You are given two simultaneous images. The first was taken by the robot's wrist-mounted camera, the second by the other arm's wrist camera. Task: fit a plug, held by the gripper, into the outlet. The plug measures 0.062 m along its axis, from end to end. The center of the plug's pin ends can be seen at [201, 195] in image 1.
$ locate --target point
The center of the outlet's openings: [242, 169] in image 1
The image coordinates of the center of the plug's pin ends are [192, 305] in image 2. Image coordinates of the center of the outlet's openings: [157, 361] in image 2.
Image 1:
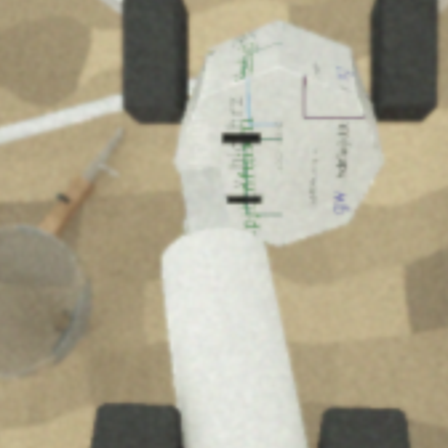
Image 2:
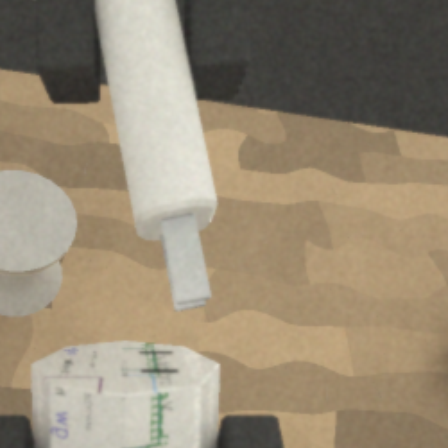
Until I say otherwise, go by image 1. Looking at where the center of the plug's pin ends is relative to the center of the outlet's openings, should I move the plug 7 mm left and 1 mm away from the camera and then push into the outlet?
Not yet. That move goes the wrong way. Tilt the plug's back end 13 degrees left and 16 degrees towards the camera, pivoting on its leading end. Turn it 2 degrees counterclockwise, as seen from its back end. Shift the plug 7 mm right and 1 mm away from the camera. Then guide it straight in.

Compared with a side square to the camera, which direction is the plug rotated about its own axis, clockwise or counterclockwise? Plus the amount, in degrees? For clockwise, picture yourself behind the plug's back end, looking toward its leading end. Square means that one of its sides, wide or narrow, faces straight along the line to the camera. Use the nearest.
Clockwise, 5 degrees
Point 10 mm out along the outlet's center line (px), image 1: [240, 200]
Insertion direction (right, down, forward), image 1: [0.03, -0.60, 0.80]
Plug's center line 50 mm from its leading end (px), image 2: [144, 63]
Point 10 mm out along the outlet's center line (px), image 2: [158, 311]
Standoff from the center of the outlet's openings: 12 mm
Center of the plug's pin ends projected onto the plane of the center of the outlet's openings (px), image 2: [190, 364]
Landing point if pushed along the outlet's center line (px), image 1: [206, 160]
